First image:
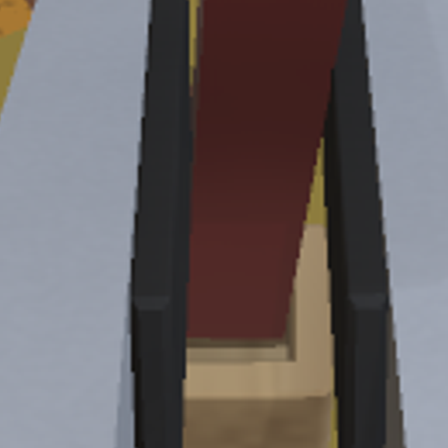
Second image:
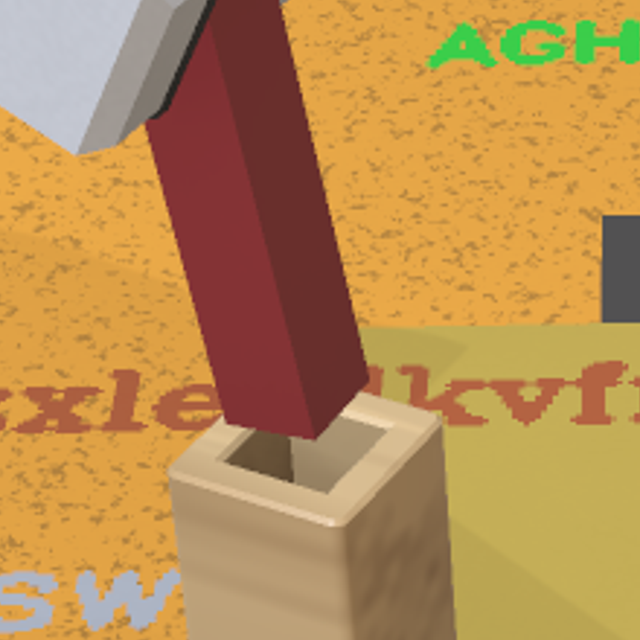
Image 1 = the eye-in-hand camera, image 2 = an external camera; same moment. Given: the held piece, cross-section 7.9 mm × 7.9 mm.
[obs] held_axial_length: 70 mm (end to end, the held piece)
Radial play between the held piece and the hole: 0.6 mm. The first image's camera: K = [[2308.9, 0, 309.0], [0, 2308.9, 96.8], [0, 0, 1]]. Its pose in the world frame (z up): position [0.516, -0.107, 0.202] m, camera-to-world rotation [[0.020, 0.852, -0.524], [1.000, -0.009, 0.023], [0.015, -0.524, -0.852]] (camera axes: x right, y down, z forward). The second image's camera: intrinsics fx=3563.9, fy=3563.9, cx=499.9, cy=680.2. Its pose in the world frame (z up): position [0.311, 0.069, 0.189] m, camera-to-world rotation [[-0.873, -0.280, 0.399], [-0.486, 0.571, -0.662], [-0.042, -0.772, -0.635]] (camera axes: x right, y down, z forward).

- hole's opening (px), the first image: (234, 306)
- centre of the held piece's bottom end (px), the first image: (233, 291)
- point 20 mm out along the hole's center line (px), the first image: (230, 184)
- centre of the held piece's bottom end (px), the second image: (298, 402)
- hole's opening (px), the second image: (305, 441)
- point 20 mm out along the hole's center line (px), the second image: (283, 210)
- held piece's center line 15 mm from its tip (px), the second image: (254, 229)
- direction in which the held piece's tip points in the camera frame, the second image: [0.17, 0.77, 0.62]
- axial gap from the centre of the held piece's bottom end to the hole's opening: 3.4 mm
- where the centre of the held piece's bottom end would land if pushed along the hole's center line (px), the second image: (301, 440)
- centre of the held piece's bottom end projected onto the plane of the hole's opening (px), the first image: (233, 310)
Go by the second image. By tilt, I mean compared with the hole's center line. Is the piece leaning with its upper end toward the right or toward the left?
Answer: Its upper end is leaning toward the left.
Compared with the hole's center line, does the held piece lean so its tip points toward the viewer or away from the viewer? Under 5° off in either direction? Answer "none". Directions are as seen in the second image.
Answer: none
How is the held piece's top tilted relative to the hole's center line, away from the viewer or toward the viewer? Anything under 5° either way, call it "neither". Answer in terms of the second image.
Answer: neither
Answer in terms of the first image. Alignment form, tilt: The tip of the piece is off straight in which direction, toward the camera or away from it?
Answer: The tip is off straight by 7° away from the camera.
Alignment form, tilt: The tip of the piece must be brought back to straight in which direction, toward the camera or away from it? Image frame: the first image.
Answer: The tip must be brought back 7° toward the camera.
